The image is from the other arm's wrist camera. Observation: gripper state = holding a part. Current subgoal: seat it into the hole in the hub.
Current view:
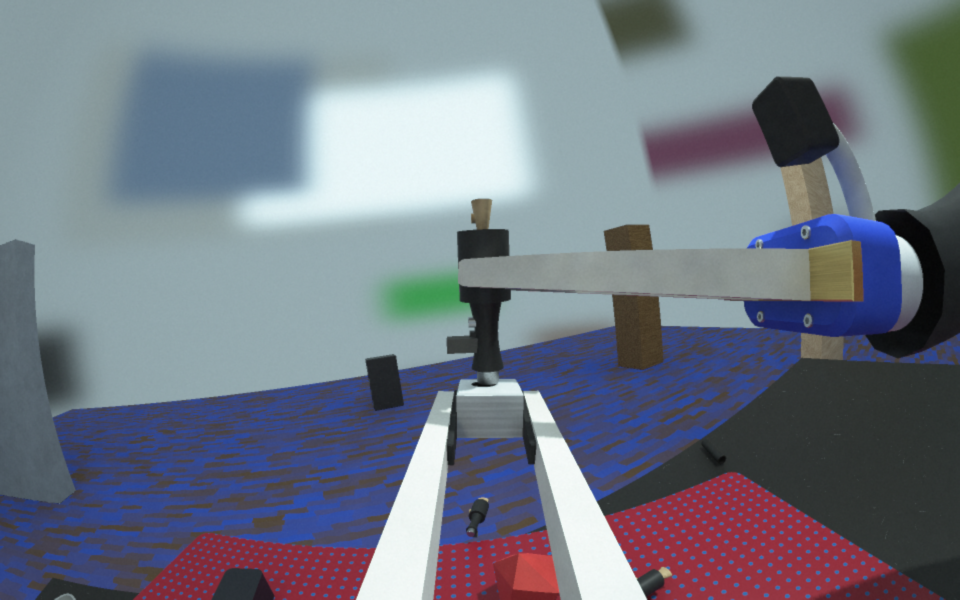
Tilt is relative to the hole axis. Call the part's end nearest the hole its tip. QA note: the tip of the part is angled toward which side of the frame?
Right

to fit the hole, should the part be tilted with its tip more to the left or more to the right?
left

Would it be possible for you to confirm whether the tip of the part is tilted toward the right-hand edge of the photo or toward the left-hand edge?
It is tilted toward the right-hand edge.

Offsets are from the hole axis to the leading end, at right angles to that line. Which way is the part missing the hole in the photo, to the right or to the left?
It's missing it to the right.

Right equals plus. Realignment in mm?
-1.7 mm

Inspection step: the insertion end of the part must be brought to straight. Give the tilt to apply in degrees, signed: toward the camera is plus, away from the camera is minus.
7°
